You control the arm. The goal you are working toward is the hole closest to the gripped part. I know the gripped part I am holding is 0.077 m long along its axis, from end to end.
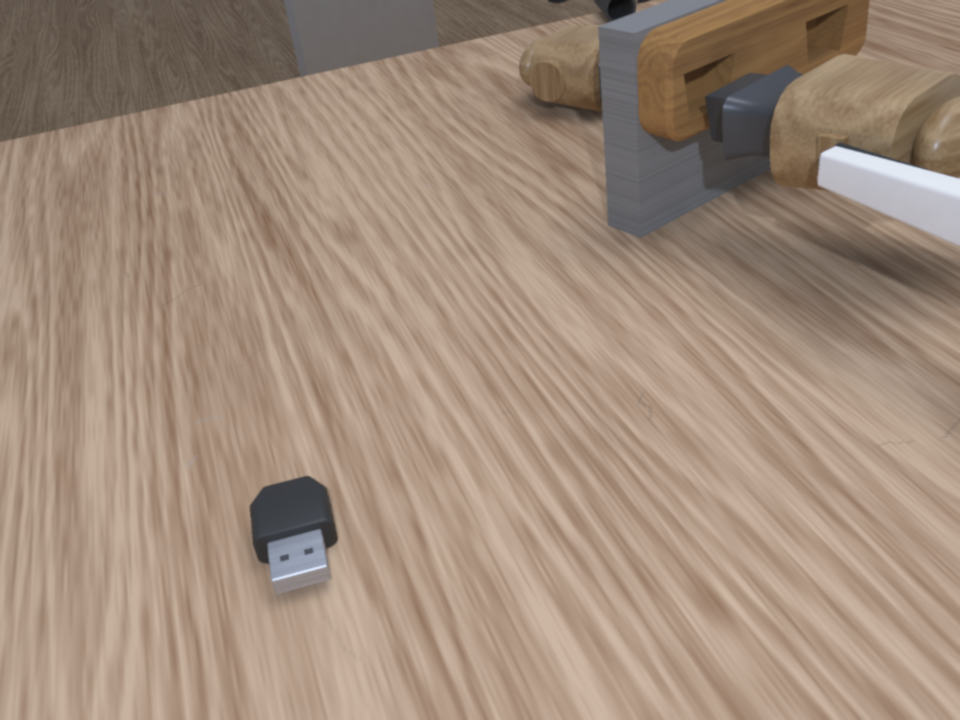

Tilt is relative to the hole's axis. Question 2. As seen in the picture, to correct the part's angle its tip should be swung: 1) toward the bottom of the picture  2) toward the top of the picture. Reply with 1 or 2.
2
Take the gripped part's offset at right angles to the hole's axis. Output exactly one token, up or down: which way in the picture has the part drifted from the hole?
down
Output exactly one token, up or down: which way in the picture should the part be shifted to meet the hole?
up
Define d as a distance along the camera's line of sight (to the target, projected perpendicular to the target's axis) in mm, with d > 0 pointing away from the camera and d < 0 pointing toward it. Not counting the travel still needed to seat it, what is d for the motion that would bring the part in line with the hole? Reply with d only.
-5
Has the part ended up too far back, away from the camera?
Yes
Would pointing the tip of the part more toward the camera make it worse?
Yes
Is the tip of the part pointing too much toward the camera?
Yes
